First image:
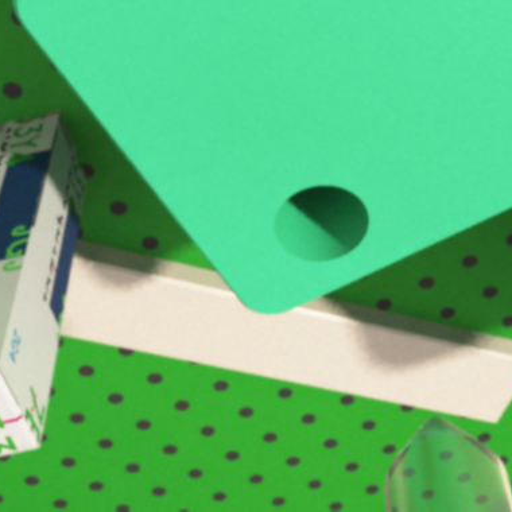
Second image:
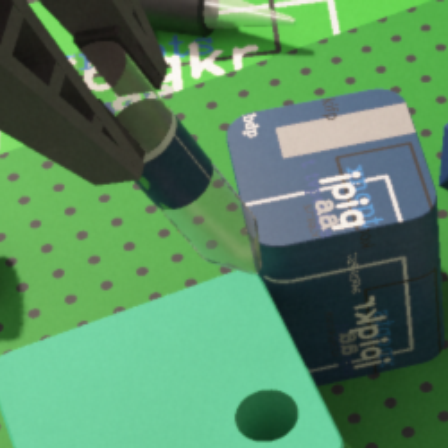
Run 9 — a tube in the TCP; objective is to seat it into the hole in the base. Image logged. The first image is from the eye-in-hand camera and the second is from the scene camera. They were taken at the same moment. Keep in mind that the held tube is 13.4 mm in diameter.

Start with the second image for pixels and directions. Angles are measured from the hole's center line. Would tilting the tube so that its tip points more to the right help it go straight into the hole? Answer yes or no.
no

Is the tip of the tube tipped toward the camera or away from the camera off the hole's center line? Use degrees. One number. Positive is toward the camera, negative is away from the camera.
-1

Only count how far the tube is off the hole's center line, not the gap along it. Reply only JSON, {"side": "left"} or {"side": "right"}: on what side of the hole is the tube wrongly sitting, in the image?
{"side": "right"}

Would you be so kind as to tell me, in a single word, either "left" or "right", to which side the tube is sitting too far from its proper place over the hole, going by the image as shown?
right

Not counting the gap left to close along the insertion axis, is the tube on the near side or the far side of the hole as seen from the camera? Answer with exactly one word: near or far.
far
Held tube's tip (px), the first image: [436, 429]
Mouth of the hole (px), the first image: [321, 224]
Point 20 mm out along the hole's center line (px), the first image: [335, 314]
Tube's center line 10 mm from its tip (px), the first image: [444, 477]
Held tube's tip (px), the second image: [254, 267]
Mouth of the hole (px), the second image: [266, 415]
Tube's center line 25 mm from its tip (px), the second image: [195, 197]
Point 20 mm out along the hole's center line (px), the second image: [253, 362]
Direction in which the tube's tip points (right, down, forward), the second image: [0.31, 0.44, 0.84]
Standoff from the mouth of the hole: 39.3 mm
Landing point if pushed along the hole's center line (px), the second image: [279, 379]
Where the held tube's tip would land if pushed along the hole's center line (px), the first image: [387, 229]
